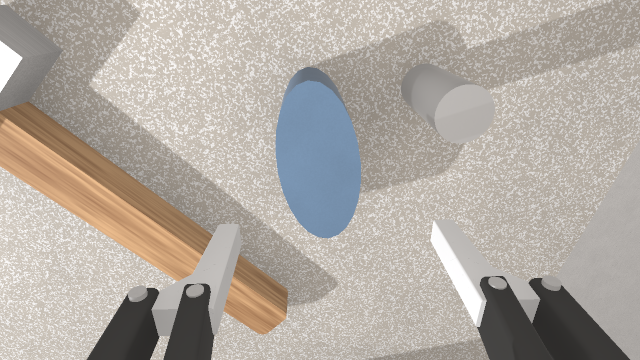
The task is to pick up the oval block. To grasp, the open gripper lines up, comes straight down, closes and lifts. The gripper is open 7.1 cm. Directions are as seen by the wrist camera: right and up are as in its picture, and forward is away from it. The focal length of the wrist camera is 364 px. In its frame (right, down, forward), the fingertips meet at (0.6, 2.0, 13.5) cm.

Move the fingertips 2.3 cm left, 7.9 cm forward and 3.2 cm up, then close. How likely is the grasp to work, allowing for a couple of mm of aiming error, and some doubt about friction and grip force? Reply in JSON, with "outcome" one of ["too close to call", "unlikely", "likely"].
{"outcome": "too close to call"}

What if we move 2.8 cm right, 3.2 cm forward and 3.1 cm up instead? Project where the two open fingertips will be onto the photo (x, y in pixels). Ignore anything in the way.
(317, 155) and (470, 153)

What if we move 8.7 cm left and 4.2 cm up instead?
(2, 121) and (198, 119)
